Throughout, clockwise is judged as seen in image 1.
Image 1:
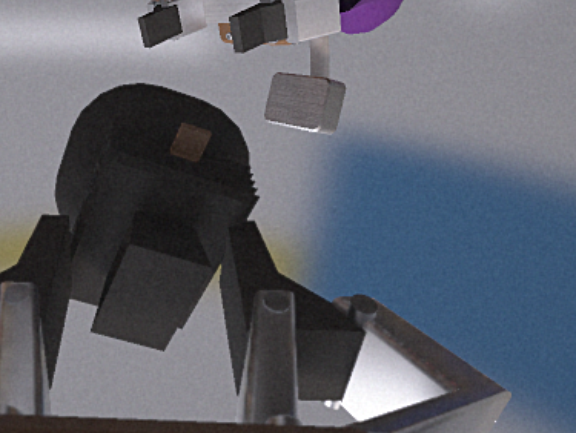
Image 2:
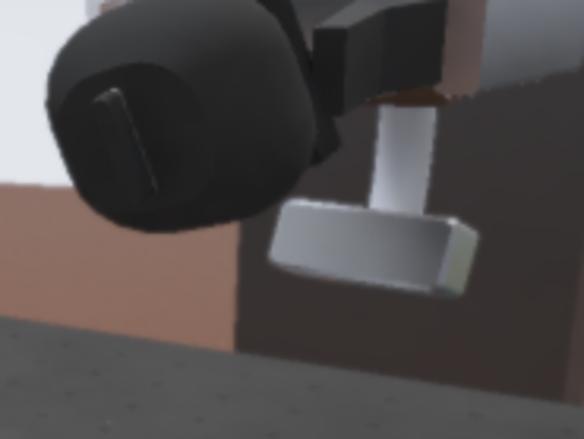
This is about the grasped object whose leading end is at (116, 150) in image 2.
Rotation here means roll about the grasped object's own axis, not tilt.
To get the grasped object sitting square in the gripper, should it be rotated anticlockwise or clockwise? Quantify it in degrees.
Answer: anticlockwise, 19°

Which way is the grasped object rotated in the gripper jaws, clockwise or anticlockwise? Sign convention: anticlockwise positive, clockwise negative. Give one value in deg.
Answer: -19
